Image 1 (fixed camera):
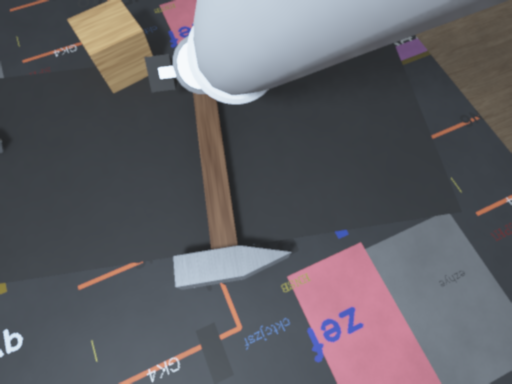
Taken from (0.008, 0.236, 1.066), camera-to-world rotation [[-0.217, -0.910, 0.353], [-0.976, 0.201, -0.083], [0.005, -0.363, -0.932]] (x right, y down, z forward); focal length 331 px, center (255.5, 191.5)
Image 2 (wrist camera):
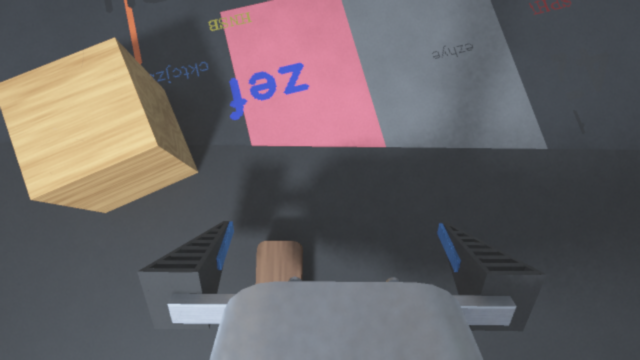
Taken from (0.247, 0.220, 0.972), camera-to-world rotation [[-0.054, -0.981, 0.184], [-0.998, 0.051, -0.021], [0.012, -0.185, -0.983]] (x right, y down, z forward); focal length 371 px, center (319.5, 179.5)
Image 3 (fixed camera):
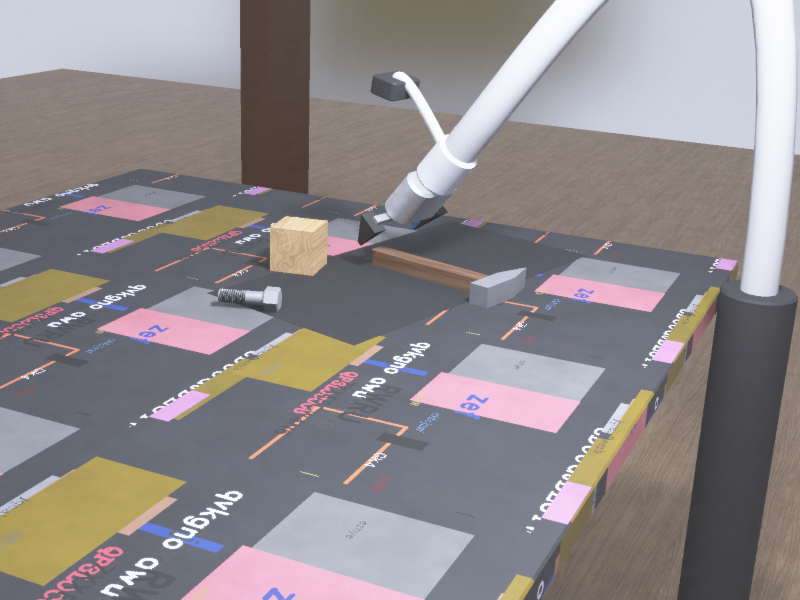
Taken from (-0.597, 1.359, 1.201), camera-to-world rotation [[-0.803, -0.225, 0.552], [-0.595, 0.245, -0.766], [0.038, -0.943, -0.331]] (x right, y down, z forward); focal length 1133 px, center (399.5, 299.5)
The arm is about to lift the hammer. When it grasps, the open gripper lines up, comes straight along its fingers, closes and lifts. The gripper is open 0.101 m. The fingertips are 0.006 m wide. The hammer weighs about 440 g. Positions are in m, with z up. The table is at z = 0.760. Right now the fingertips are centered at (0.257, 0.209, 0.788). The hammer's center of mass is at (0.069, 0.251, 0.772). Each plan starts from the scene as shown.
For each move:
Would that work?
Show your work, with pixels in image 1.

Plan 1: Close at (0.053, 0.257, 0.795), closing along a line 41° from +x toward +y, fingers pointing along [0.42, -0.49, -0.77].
Open fingertips: (170, 232) and (267, 308)
Their height above the table: 0.035 m
Way in: clear.
Between the pads: nothing. They close 0.010 m short of it.
Answer: No

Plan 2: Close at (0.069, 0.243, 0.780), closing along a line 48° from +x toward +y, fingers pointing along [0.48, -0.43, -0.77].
Open fingertips: (182, 221) and (282, 277)
Their height above the table: 0.020 m
Way in: clear.
The fingers overlap it by 0.010 m from their tips.
They meet a corner or a slope.
That's too steep for friction to hold.
Answer: No
